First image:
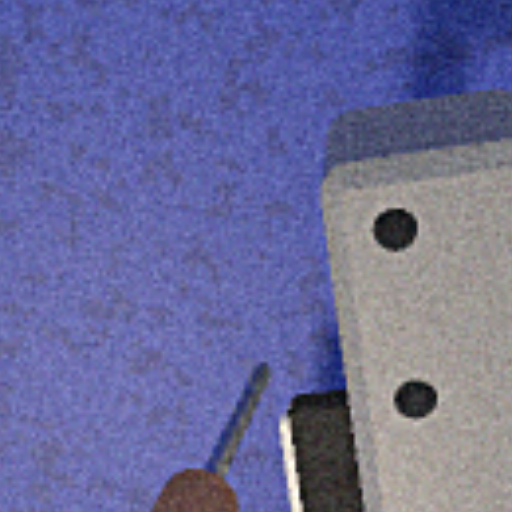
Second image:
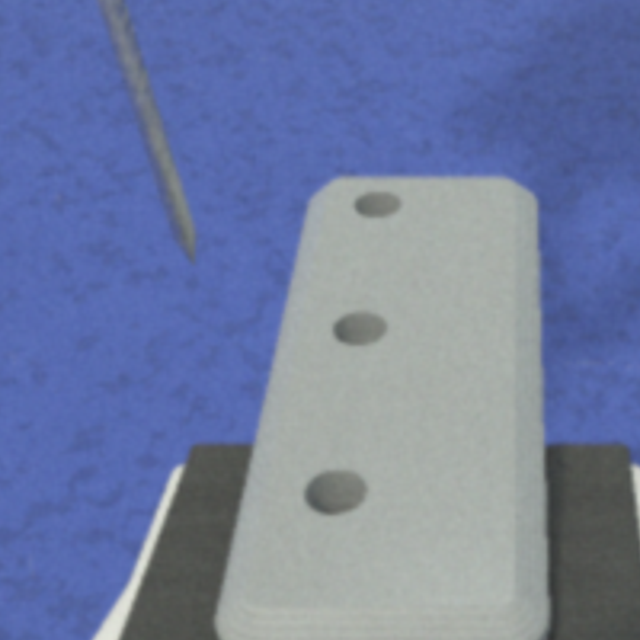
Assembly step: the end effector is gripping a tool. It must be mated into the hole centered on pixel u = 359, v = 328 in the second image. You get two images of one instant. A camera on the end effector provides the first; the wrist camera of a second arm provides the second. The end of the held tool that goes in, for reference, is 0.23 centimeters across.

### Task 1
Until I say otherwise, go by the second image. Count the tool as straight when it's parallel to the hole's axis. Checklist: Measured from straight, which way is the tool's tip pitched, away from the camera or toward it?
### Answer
The tip is pitched 3° toward the camera.
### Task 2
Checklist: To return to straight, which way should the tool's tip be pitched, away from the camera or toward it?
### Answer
The tip should be pitched 3° away from the camera.
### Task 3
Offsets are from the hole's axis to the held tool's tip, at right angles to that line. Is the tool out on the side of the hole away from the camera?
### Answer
Yes
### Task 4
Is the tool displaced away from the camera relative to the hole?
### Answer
Yes
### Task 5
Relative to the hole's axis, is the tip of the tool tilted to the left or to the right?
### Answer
Right
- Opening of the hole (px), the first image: [415, 399]
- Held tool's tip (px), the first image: [266, 363]
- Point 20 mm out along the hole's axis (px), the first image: [419, 475]
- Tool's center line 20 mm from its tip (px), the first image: [233, 434]
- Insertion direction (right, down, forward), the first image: [0.10, -0.47, 0.88]
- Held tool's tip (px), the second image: [193, 264]
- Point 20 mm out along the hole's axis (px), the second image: [343, 142]
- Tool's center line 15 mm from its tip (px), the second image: [151, 128]
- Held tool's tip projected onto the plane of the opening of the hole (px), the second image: [196, 279]
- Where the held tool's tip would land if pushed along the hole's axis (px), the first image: [267, 357]
